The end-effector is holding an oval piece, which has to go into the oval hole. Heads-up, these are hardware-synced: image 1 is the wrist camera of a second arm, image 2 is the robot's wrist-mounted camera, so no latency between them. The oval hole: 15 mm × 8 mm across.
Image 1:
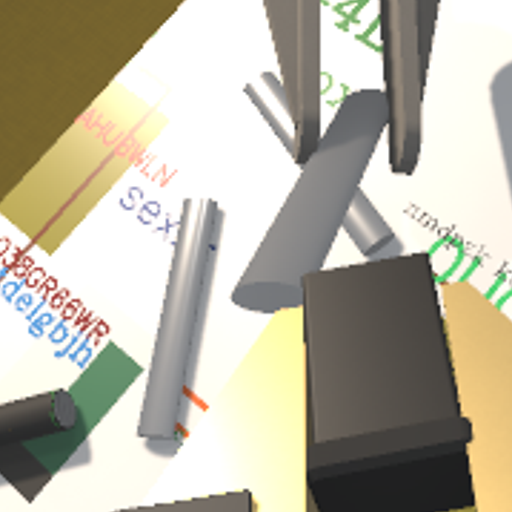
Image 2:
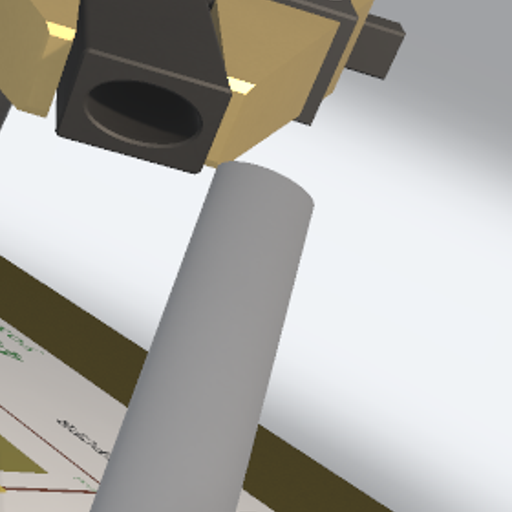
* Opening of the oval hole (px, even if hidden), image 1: (371, 289)
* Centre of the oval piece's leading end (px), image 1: (269, 297)
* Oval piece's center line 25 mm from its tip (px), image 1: (306, 223)
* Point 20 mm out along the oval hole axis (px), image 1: (360, 207)
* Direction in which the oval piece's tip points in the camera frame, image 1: [-0.10, 0.54, -0.83]
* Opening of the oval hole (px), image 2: (143, 114)
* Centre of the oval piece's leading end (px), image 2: (264, 188)
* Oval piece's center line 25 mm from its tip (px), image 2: (222, 324)
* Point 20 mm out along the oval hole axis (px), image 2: (152, 192)
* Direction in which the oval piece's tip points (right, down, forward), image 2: [0.30, -0.56, 0.77]
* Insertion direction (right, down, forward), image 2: [-0.01, -0.45, 0.89]
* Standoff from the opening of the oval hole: 5.1 mm
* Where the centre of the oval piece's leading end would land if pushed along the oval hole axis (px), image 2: (259, 168)
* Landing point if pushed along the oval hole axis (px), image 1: (269, 320)
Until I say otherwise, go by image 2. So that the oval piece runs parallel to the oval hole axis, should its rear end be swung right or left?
Right
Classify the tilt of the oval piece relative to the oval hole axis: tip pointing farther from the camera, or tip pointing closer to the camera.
Closer
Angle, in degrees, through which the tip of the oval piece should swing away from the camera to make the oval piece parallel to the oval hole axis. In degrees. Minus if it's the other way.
+5.5
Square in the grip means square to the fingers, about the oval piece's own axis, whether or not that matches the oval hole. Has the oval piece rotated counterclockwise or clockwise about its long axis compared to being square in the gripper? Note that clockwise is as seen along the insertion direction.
Clockwise
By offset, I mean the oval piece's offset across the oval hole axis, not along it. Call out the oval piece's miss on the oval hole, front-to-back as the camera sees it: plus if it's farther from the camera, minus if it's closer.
+11.0 mm
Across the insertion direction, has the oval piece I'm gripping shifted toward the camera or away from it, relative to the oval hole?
It has shifted away from the camera.
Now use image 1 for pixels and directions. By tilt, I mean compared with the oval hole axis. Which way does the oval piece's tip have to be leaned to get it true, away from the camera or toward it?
Away
